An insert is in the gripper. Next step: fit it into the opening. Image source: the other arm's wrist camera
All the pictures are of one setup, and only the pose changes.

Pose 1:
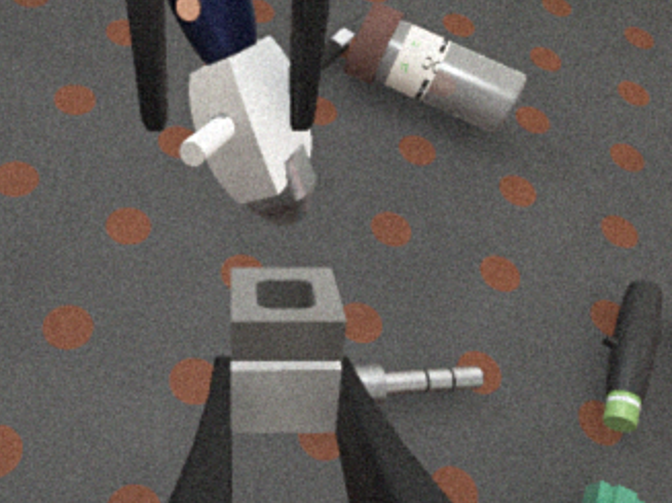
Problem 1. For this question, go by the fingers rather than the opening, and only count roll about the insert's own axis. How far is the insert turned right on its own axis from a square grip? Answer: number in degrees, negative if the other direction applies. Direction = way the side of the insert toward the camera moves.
-23

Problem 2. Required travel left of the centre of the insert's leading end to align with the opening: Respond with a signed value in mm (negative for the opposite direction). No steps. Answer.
0.5

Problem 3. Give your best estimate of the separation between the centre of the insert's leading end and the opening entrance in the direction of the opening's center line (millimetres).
15.4

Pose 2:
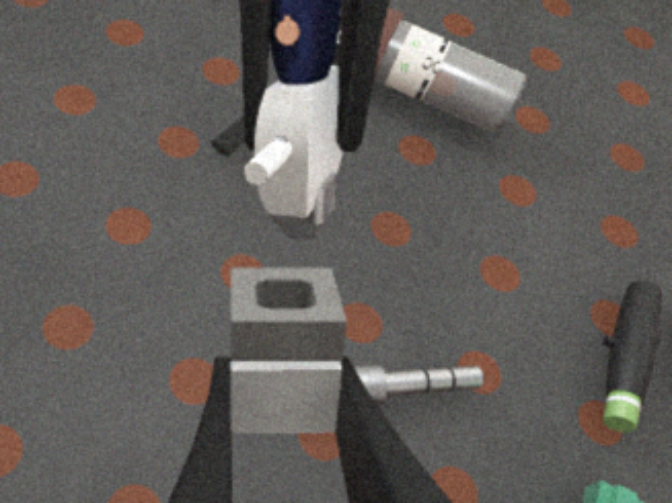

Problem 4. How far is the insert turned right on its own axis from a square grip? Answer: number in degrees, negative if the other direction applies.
-22

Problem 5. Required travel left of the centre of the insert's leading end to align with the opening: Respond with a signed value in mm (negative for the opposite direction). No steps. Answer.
2.4

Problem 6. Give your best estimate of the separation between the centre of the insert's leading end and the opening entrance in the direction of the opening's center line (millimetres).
9.6

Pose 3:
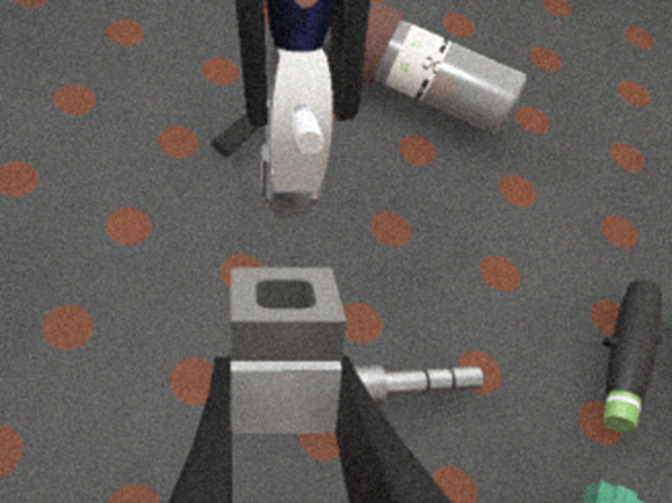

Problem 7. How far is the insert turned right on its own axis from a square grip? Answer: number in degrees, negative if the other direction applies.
0

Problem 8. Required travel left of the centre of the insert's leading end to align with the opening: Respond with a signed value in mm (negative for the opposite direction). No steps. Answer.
0.1

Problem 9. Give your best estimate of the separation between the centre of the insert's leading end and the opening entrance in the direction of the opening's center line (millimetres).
14.4

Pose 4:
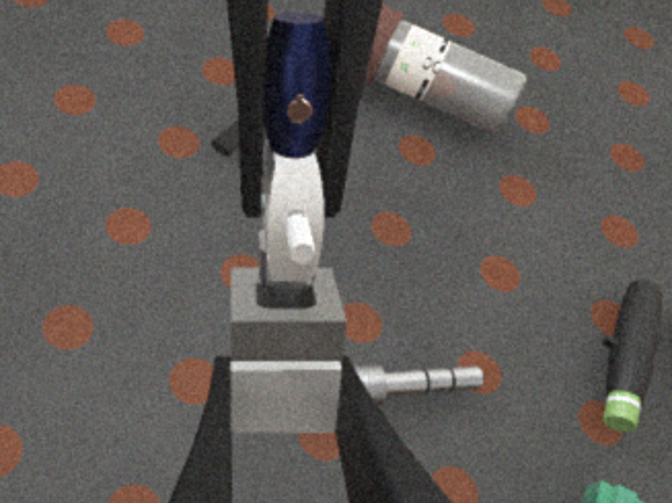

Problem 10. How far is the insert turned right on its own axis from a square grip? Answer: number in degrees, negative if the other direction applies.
0

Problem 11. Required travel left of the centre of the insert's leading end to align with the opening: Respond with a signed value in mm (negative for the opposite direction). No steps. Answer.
0.0

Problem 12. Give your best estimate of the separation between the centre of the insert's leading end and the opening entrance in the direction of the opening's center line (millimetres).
0.1

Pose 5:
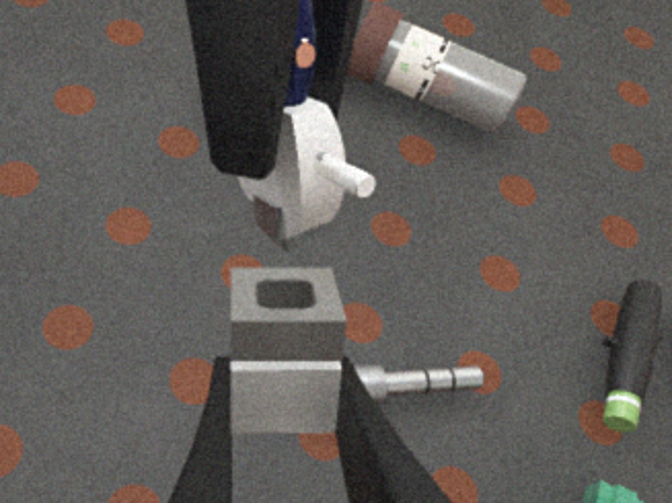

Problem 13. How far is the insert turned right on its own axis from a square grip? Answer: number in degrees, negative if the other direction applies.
-26

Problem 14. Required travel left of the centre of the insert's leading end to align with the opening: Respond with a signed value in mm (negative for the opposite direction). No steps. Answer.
0.5

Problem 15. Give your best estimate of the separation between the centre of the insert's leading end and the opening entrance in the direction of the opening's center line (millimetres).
6.6

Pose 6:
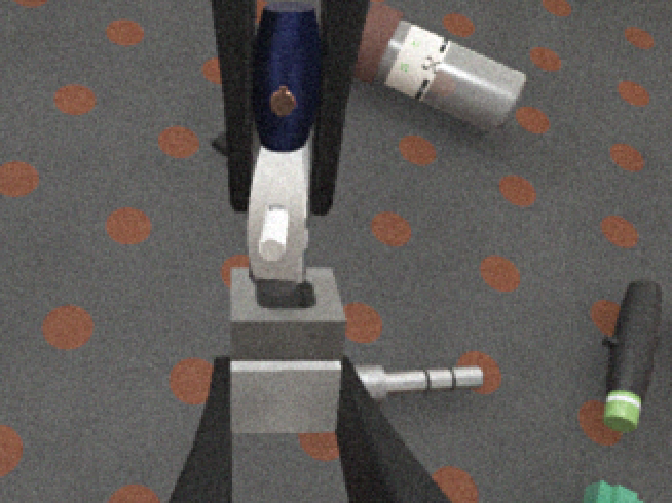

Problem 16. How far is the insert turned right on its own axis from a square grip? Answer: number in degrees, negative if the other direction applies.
-3

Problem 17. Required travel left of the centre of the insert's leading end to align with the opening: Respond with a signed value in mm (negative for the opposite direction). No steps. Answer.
-1.3

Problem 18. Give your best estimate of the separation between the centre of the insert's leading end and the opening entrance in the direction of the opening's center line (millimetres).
1.7

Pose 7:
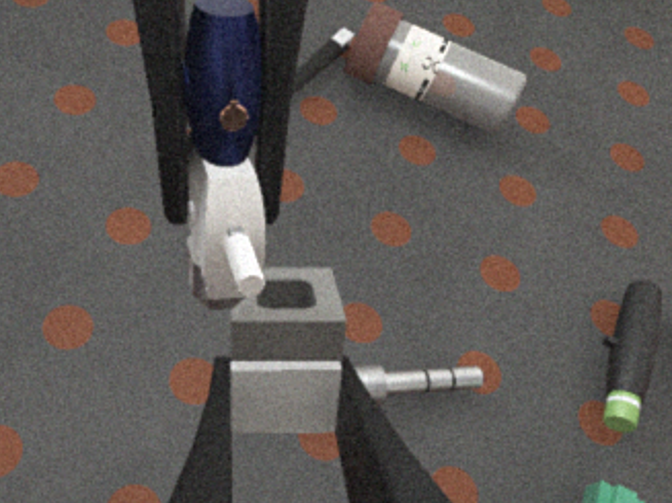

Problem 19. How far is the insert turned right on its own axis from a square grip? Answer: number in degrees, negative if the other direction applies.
10

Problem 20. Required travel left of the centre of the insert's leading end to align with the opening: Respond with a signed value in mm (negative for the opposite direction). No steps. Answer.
-10.3

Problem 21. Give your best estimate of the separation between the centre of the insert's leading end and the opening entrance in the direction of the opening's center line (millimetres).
3.5

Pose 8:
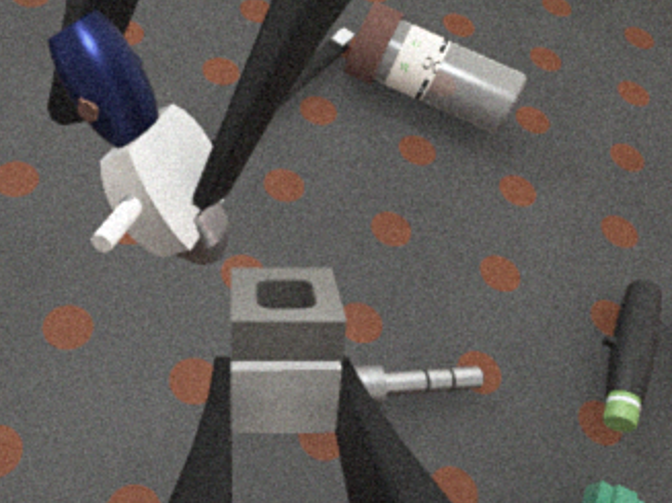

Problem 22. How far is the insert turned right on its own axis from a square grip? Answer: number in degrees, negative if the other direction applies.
12

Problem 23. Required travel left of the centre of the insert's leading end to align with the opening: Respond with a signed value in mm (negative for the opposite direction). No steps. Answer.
-12.1

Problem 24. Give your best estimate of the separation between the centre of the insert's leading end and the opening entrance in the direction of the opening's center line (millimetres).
3.0
